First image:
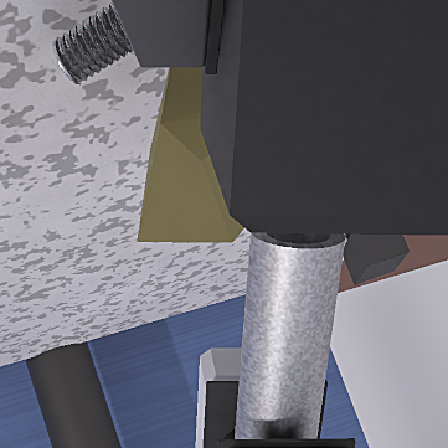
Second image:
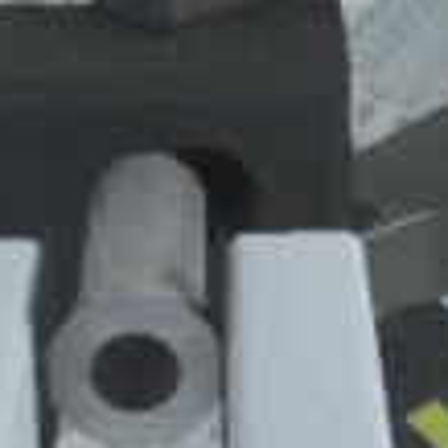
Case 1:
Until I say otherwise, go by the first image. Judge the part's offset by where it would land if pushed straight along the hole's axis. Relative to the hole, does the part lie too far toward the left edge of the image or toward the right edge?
It lies too far toward the left edge.

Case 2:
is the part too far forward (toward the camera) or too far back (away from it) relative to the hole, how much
too far back, 4.0 mm
